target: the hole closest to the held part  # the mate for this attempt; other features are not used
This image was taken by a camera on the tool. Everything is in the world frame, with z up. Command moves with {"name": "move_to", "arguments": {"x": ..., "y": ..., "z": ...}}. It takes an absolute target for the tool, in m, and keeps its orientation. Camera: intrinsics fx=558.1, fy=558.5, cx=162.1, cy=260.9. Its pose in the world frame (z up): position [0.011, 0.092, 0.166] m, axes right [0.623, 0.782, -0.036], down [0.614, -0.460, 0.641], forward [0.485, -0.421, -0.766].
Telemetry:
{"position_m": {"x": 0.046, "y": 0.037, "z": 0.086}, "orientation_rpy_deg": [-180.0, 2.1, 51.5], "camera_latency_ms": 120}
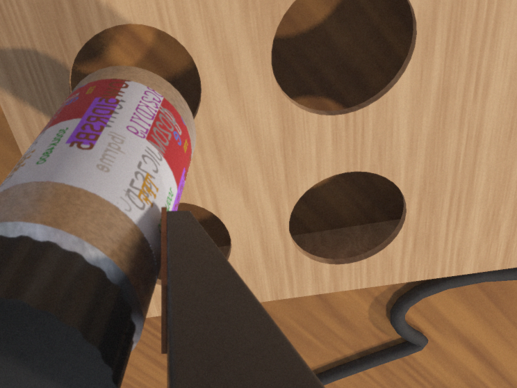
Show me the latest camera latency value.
120 ms

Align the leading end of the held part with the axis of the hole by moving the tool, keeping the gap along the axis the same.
{"name": "move_to", "arguments": {"x": 0.043, "y": 0.040, "z": 0.086}}

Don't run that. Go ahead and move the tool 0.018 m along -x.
{"name": "move_to", "arguments": {"x": 0.028, "y": 0.037, "z": 0.086}}
